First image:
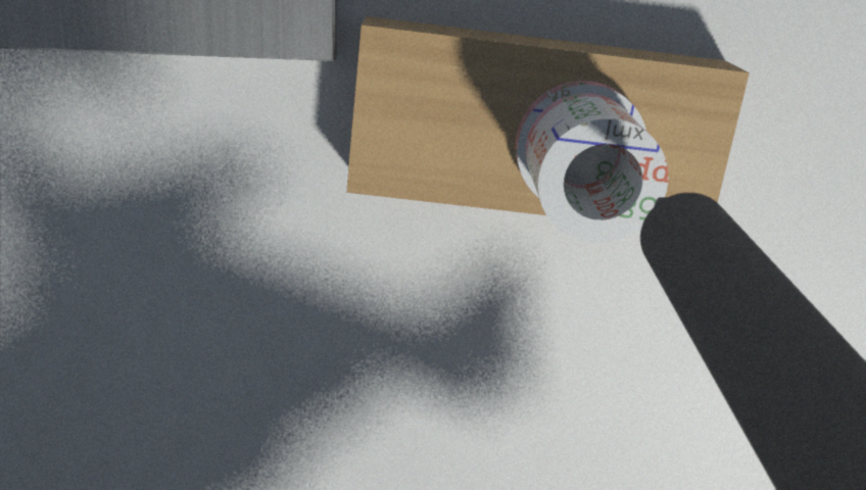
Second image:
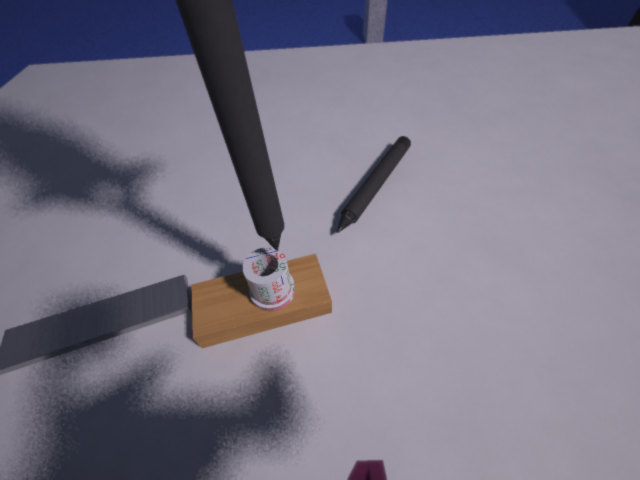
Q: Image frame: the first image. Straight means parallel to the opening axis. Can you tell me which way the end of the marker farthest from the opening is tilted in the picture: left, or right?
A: Left
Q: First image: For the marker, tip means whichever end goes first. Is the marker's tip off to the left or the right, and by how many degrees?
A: The right, 2°
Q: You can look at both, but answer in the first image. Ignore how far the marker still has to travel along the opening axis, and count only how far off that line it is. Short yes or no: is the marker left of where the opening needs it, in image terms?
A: No
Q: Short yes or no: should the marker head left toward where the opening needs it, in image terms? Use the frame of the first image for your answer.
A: Yes
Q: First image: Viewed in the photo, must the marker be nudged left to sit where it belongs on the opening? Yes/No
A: Yes
